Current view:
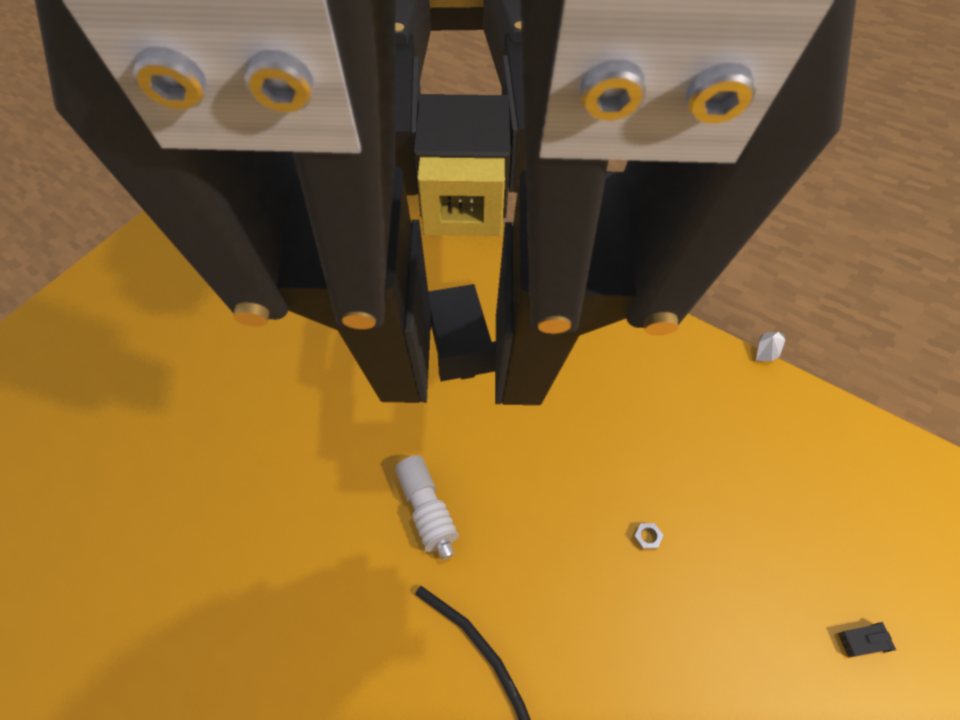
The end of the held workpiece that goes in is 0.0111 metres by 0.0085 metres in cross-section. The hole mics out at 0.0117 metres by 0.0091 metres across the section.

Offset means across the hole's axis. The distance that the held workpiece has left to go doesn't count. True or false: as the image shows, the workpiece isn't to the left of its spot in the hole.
False
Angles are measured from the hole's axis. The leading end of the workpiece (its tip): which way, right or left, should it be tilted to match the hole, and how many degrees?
Right, 14°
